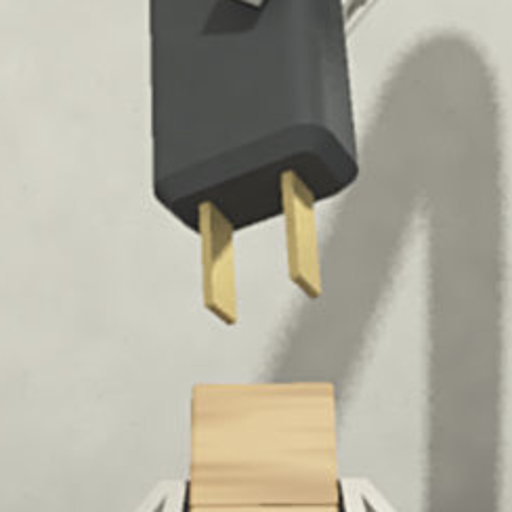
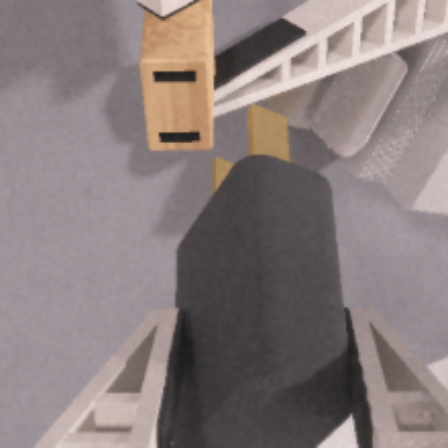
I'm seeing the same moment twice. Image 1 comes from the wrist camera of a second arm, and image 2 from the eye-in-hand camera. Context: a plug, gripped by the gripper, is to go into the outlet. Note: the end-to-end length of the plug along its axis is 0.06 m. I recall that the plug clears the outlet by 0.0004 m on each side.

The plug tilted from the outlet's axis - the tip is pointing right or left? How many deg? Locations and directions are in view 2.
Left, 1°
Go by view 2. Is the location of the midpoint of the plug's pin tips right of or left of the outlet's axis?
Right
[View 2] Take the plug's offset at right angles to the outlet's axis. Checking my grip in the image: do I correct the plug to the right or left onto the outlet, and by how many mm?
Left, 12 mm
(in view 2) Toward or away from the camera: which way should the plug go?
Away from the camera
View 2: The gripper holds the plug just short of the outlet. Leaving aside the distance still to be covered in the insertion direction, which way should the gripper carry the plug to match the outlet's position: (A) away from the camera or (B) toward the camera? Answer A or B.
A
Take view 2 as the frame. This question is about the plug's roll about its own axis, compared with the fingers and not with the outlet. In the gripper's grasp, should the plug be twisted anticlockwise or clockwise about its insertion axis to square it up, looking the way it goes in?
Anticlockwise
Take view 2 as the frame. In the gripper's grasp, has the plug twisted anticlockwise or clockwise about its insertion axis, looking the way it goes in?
Clockwise
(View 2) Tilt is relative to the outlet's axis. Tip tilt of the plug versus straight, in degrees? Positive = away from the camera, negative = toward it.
-2°
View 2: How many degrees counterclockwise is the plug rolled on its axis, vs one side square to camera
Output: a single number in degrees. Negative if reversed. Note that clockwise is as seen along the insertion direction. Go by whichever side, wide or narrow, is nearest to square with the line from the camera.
-29
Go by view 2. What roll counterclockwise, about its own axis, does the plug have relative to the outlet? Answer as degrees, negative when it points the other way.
-28
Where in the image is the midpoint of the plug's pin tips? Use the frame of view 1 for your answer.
(262, 303)
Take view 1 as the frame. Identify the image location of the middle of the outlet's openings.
(262, 400)
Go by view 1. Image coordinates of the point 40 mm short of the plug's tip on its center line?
(247, 59)
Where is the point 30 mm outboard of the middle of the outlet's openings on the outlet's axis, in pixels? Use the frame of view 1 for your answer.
(260, 219)
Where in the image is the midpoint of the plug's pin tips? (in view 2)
(248, 138)
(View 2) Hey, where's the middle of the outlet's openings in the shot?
(177, 107)
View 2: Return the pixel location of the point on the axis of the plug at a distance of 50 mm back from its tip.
(258, 392)
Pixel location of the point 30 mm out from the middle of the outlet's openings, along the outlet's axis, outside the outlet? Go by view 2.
(170, 233)
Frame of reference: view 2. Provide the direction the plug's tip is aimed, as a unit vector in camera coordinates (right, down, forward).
[-0.02, -0.79, 0.61]
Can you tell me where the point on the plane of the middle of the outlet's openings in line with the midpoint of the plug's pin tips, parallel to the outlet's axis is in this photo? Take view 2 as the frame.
(248, 106)
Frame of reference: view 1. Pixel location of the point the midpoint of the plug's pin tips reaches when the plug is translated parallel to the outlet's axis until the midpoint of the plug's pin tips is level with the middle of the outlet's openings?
(262, 359)
